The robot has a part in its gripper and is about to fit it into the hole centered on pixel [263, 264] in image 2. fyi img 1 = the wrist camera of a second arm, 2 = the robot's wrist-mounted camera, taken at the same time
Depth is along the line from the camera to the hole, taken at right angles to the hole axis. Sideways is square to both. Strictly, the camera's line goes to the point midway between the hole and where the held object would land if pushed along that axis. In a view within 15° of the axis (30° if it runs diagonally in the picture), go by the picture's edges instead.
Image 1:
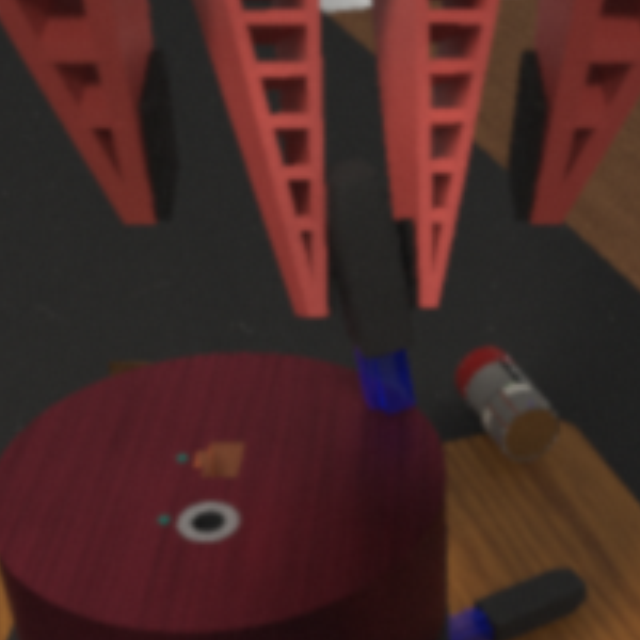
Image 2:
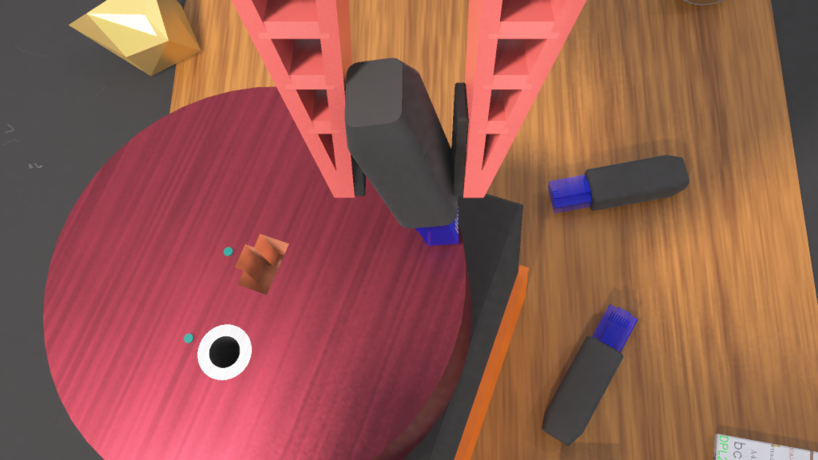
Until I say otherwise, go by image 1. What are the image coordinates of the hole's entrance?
(223, 459)
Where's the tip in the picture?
(392, 397)
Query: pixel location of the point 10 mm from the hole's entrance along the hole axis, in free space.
(218, 418)
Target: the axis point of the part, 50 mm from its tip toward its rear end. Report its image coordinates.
(351, 186)
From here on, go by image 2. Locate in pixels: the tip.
(443, 219)
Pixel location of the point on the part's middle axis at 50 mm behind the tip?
(379, 102)
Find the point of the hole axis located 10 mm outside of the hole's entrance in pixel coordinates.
(249, 250)
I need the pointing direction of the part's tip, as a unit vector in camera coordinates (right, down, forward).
[0.24, 0.35, 0.91]
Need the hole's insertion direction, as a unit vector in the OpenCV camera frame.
[0.11, 0.32, 0.94]
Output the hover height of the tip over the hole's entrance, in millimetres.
0.9 mm
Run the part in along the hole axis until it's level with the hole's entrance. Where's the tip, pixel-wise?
(443, 221)
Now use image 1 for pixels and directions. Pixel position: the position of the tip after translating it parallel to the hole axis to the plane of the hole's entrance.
(392, 401)
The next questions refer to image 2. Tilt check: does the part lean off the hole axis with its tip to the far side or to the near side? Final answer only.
near side
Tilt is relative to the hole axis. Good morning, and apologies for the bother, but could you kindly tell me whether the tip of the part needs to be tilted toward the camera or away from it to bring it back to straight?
Away
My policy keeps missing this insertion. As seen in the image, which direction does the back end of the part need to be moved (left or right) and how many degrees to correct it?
Right, 5 degrees
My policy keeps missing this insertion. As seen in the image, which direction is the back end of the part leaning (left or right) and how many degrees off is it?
Left, 5 degrees
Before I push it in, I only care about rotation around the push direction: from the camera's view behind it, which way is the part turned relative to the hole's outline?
Counterclockwise
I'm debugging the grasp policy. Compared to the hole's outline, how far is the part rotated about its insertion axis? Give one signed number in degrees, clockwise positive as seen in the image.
-21°
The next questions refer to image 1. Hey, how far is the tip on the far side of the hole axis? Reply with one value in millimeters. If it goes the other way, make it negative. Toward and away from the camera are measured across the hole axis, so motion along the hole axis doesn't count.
17.3
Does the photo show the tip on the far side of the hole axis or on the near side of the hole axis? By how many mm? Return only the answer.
far side, 17.3 mm
